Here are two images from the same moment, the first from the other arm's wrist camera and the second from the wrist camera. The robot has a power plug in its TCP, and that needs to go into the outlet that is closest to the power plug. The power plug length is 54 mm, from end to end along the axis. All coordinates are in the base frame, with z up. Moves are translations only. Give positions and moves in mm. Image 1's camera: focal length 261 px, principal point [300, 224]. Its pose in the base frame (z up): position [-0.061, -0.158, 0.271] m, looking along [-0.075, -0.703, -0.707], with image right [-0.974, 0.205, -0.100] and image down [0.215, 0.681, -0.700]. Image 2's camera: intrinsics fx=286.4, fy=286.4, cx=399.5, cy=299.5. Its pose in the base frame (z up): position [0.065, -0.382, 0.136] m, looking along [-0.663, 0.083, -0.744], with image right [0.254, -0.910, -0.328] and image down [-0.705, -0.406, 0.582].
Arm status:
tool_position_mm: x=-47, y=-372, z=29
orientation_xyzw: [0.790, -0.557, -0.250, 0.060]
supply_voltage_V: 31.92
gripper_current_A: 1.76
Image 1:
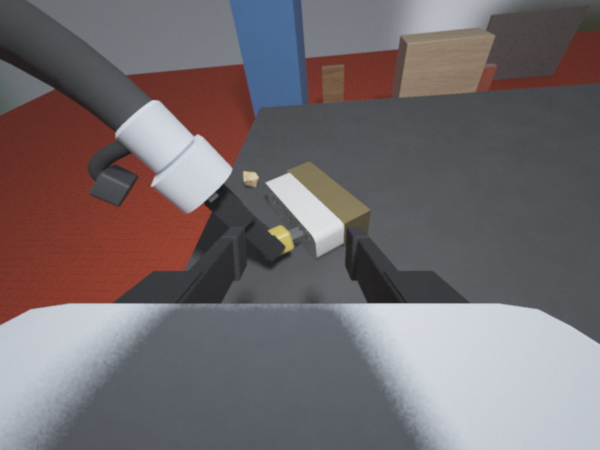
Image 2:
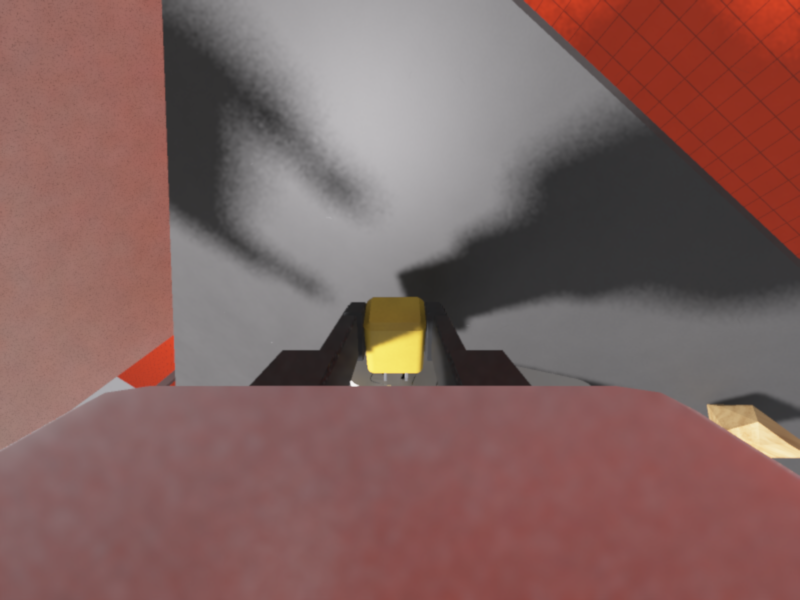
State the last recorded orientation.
[0.790, -0.557, -0.250, 0.060]
